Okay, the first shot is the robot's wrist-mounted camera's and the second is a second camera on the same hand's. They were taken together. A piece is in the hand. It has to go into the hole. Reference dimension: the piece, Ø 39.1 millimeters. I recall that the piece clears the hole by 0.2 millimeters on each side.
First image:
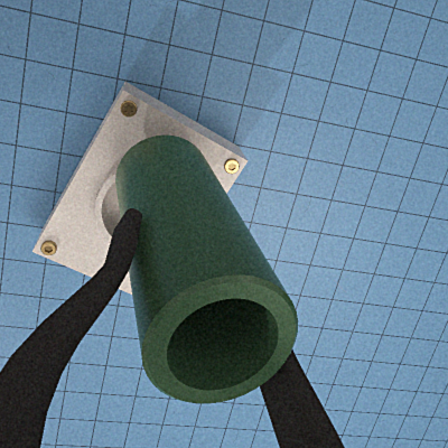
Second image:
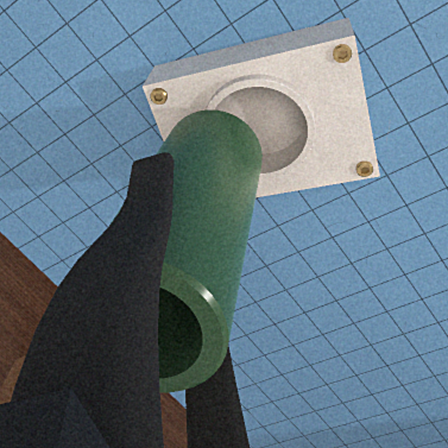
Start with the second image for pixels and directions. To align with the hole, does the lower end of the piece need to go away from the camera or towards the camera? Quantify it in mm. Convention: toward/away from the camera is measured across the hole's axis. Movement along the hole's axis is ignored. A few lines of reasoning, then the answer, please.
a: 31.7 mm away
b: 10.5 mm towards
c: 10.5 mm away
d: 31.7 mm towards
The second image: leading end at (213, 156), hole at (257, 132)
The first image: leading end at (163, 179), hole at (147, 211)
Let g be the gap along the axis, d the offset away from the second image's camera, and s the offset to the right in the second image
s ≈ -15.8 mm
In the second image it looks 11.5 mm out along the axis: 0.48 g + 0.88 d + 0.07 s = 11.5
In the first image it looks -13.3 mm out along the axis: 0.41 g - 0.74 d + 0.53 s = -13.3
Solving: g = 7.0 mm, d = 10.5 mm
=> b
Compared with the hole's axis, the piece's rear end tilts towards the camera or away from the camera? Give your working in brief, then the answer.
If it were straight, the piece would be seen about 32° from end-on
It's seen about 26° from end-on
Its rear end leans 32 - 26 = 6° towards the camera, so its leading end points away from the camera
=> Towards
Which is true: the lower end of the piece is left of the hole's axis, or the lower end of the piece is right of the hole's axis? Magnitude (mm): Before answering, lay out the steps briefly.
Leading end at (213, 156), hole at (257, 132)
Gap along the axis ≈ 7.0 mm
Pushed straight in, it lands at (215, 147)
Its miss has a component of 38.9 px left
Scale that way ≈ 2.47 px/mm
Offset = 38.9 / 2.47 = 15.7 mm
=> 15.7 mm left
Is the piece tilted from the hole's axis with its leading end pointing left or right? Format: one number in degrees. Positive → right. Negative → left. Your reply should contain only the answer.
3
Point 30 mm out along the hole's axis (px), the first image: (147, 243)
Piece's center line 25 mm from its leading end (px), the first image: (173, 206)
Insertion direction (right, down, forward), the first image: [-0.15, -0.34, 0.93]
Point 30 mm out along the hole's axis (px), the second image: (253, 172)
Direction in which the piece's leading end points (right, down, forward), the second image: [0.16, -0.38, 0.91]
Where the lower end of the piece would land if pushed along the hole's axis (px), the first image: (162, 173)
